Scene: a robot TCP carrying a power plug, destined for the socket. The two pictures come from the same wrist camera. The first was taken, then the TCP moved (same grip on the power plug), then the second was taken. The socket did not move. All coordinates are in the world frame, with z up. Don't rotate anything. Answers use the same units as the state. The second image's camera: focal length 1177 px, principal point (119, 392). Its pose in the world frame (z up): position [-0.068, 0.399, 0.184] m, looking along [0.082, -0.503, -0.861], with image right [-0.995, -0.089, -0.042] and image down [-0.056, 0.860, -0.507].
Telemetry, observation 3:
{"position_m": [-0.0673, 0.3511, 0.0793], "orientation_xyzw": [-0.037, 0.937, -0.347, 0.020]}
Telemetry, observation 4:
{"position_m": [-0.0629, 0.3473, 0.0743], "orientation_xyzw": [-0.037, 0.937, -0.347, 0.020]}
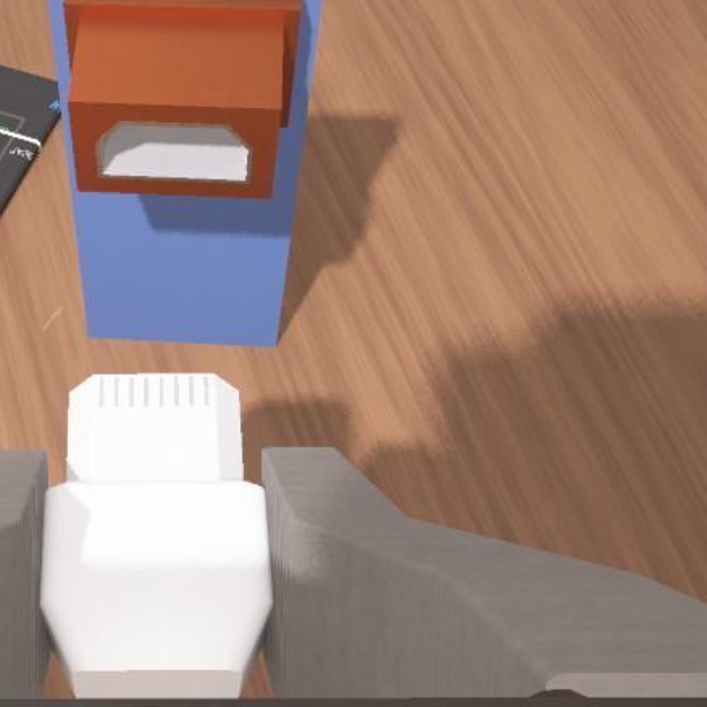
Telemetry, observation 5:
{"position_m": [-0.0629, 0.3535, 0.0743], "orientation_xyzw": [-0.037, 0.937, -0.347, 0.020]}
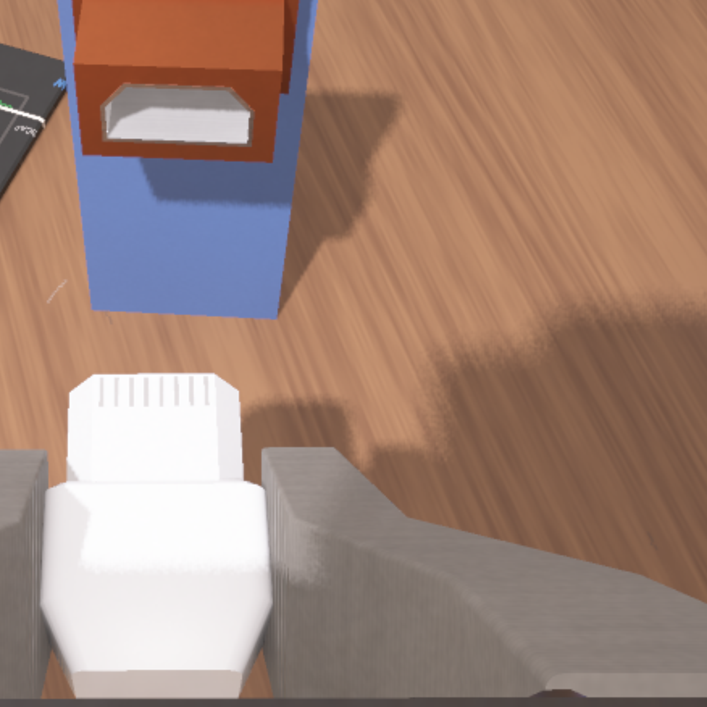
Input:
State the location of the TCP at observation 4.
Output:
[-0.0629, 0.3473, 0.0743]
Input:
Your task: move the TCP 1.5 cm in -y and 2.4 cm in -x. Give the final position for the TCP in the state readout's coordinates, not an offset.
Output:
[-0.0869, 0.3385, 0.0743]
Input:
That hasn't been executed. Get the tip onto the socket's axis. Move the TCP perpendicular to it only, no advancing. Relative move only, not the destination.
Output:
[0.0004, 0.0000, -0.0048]
